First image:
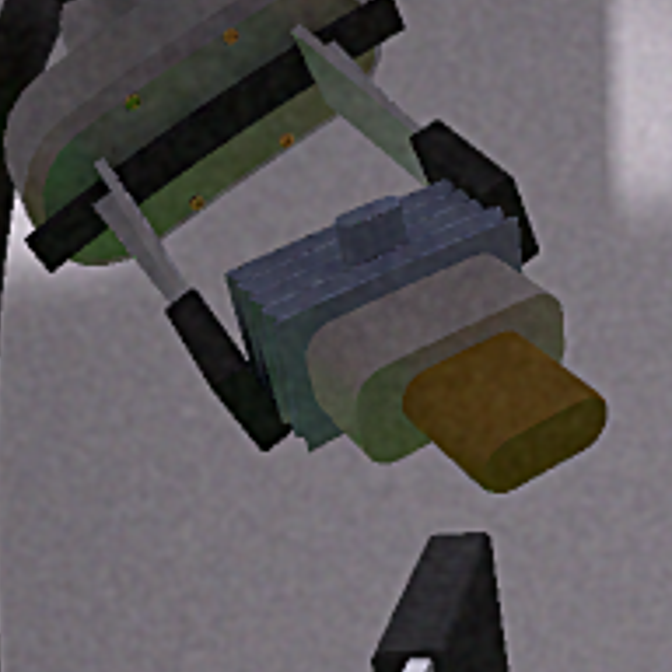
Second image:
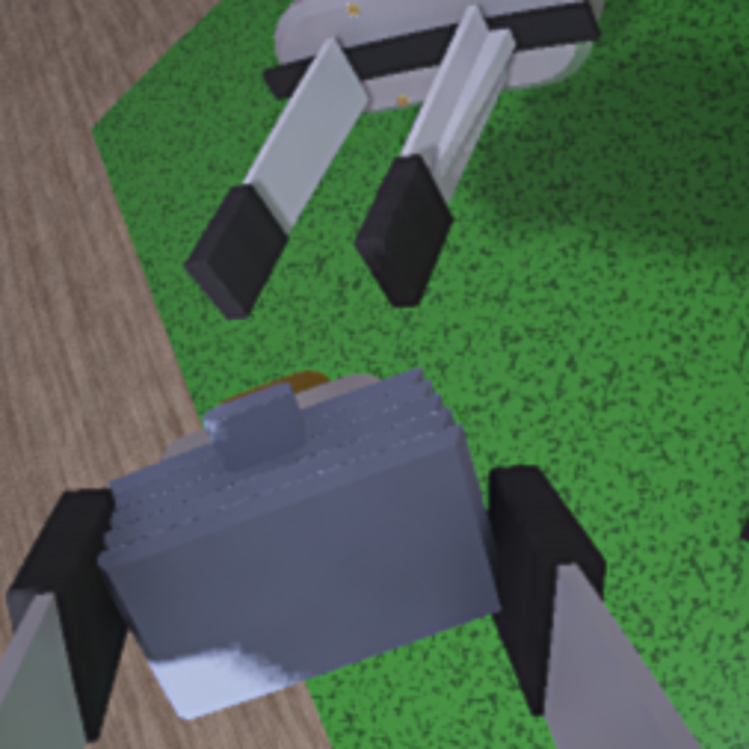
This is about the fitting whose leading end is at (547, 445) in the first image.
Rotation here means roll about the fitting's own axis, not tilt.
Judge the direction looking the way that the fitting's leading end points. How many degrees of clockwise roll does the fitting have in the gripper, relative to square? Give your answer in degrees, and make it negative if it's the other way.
-16
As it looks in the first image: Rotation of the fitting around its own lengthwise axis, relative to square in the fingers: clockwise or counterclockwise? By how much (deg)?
16° clockwise
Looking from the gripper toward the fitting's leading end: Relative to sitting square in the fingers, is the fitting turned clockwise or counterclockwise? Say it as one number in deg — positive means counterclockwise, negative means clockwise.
16
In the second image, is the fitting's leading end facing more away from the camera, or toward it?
Away
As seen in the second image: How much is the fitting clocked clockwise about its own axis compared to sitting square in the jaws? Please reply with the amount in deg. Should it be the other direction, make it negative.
-16
